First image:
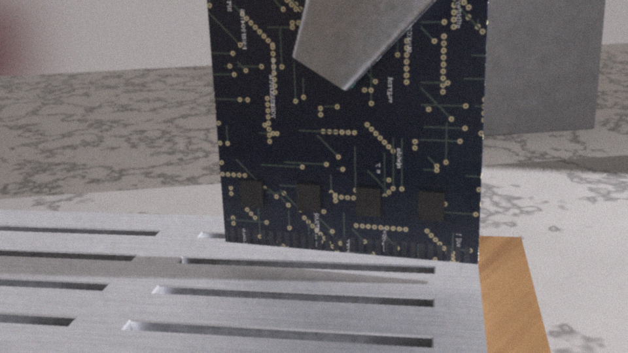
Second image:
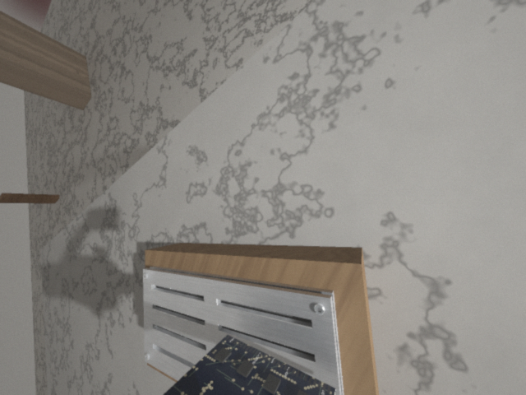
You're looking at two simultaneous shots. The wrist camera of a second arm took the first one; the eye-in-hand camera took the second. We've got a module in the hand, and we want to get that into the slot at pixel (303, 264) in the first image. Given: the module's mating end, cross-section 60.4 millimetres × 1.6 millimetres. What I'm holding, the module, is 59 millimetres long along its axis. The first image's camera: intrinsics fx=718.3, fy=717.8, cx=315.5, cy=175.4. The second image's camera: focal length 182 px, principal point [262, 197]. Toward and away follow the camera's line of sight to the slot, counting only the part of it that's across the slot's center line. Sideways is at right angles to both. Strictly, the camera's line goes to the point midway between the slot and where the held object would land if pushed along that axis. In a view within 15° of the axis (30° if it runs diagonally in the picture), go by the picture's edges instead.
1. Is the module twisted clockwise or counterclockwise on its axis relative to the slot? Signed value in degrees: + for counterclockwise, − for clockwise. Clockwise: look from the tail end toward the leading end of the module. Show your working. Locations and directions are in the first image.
Across its leading end, its midline runs from [230, 241] to [473, 262]
Matched to the slot, that would run from [225, 247] to [474, 256]
So it's rolled about 7° clockwise
Answer: -7
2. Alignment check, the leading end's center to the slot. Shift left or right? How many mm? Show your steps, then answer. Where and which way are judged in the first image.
Leading end at [346, 251], slot at [303, 264]
Gap along the axis ≈ 5.0 mm
Pushed straight in, it lands at [346, 270]
Its miss has a component of 43.1 px right
Scale that way ≈ 4.19 px/mm
Offset = 43.1 / 4.19 = 10.3 mm
Answer: 10.3 mm left
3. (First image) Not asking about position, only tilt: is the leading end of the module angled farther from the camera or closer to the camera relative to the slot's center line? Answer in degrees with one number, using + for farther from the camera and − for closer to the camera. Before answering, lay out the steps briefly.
If it were straight, the module would be seen about 66° from end-on
It's seen about 66° from end-on
Its tail end leans 66 - 66 = 0°
Answer: 0
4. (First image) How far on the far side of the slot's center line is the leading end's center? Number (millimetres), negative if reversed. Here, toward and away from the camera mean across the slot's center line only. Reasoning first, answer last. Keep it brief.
The first image: leading end at [346, 251], slot at [303, 264]
The second image: leading end at [273, 358], slot at [259, 341]
Let g be the gap along the axis, d the offset away from the first image's camera, and s the offset to the right in the first image
s ≈ 10.3 mm
In the first image it looks 2.5 mm out along the axis: 0.91 g + 0.42 d - 0.01 s = 2.5
In the second image it looks 0.1 mm out along the axis: 0.71 g - 0.46 d - 0.53 s = 0.1
Solving: g = 4.9 mm, d = -4.5 mm
Answer: -4.5
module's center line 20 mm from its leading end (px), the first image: [344, 169]
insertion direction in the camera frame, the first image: [0.03, 0.95, 0.31]
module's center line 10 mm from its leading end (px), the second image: [263, 373]
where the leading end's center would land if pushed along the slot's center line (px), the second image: [277, 351]
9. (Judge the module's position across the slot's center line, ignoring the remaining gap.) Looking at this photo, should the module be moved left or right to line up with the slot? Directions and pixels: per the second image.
It should be moved left.
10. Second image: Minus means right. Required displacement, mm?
10.3 mm
